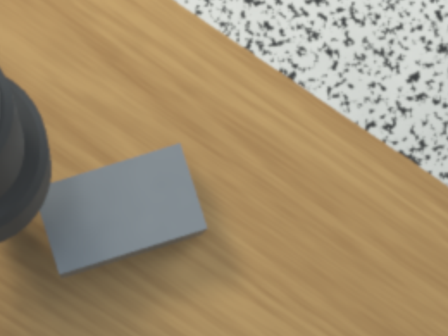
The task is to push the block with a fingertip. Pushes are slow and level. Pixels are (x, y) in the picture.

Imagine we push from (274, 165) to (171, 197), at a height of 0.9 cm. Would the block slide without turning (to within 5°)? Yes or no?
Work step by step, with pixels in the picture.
In the picture, it goes mostly left.
The center of mass is at (119, 212).
The push's line passes through the center of mass.
Pushing left, through the center of mass, slides it with almost no turn.
Answer: Yes
